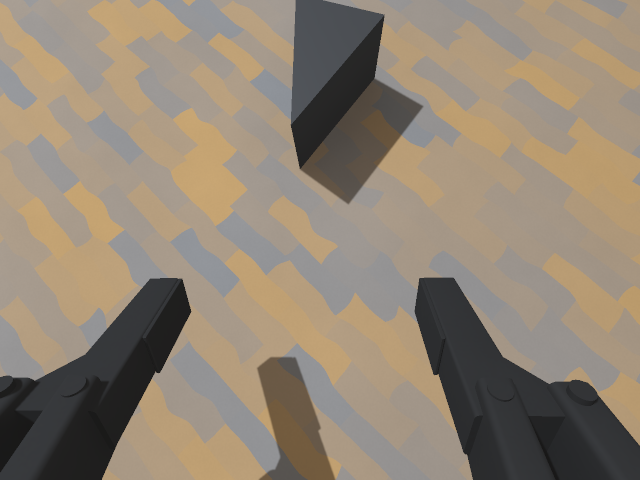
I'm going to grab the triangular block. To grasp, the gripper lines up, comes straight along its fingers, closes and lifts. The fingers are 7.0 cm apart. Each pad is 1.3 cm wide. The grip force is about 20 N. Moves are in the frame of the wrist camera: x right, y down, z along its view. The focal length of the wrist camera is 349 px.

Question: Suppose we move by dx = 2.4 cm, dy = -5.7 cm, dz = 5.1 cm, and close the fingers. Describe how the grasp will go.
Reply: It's held firmly, and lifts cleanly.

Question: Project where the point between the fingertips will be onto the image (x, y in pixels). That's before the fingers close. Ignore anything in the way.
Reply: [360, 150]
